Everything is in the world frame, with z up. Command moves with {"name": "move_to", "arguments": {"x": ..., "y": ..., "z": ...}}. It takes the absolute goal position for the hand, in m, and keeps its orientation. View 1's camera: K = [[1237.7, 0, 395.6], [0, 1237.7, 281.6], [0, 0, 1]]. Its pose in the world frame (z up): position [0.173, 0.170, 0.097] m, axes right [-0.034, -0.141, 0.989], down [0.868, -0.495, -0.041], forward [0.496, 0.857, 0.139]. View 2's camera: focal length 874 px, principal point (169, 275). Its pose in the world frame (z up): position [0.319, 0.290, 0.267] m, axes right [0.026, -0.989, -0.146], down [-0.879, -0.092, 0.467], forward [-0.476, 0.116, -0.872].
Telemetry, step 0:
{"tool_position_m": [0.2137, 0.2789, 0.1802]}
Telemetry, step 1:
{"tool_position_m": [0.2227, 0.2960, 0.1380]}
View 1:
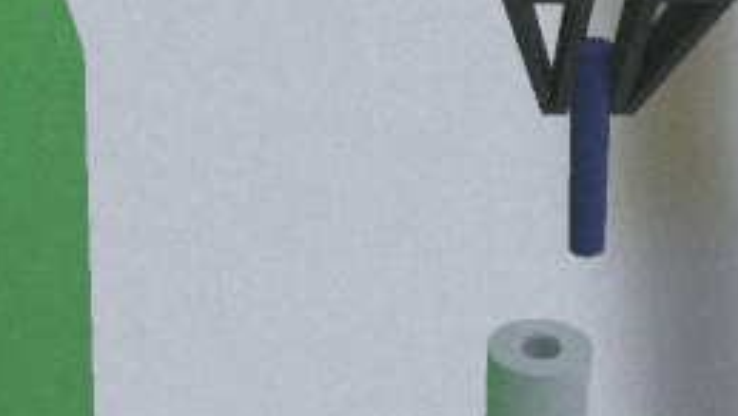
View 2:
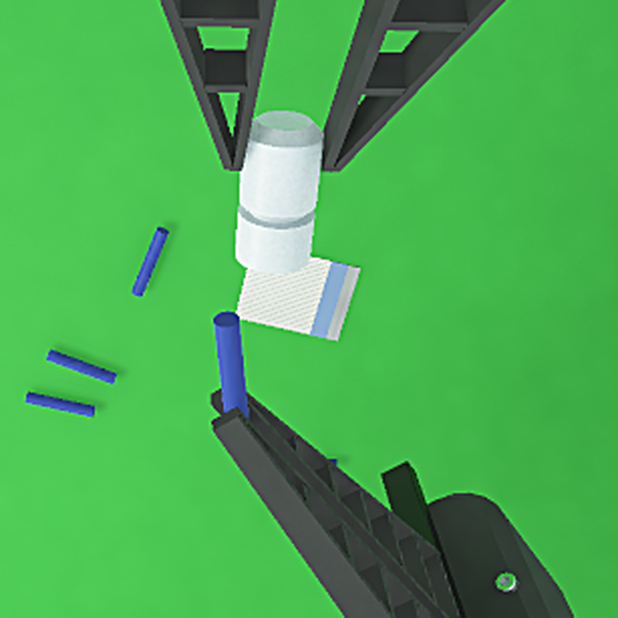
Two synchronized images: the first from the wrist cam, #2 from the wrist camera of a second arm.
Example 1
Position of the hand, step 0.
[0.2137, 0.2789, 0.1802]
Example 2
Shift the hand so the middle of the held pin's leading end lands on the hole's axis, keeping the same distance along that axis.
{"name": "move_to", "arguments": {"x": 0.2230, "y": 0.2893, "z": 0.1311}}
